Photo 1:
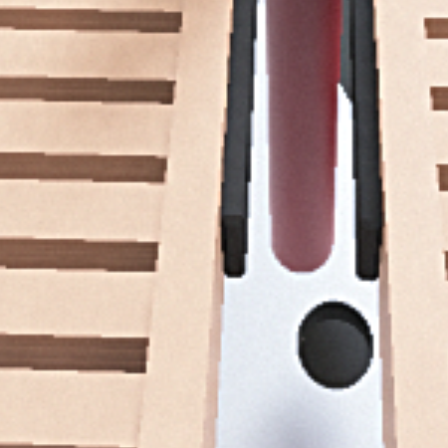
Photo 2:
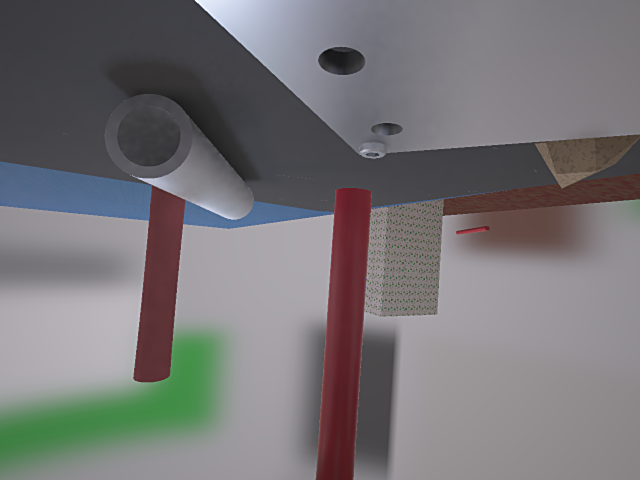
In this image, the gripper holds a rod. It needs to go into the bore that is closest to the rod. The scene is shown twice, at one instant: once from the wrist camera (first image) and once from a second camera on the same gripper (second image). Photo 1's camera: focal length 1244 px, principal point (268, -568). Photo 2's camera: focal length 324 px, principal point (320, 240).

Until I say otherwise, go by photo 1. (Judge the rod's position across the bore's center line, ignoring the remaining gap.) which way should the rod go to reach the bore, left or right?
right
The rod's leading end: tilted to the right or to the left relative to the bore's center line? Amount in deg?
0 deg
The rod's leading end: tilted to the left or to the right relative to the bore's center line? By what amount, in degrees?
0 deg
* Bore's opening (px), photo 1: (335, 343)
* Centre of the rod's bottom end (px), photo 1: (302, 238)
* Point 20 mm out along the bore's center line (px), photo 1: (339, 231)
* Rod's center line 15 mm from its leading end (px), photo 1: (302, 137)
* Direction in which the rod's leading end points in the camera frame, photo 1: [0.01, 0.85, 0.53]
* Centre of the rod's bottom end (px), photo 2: (353, 191)
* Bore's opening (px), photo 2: (341, 61)
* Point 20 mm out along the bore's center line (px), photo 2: (332, 197)
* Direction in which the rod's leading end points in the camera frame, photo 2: [0.07, -1.00, 0.04]
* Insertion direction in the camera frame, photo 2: [0.07, -1.00, 0.04]
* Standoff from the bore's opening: 19 mm
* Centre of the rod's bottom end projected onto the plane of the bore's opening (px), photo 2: (362, 63)
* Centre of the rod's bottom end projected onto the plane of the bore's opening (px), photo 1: (301, 344)
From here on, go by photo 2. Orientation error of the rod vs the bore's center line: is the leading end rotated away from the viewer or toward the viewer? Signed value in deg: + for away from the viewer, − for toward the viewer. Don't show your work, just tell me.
0
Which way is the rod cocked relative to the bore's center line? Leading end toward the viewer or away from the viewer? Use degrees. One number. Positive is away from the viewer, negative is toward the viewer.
0
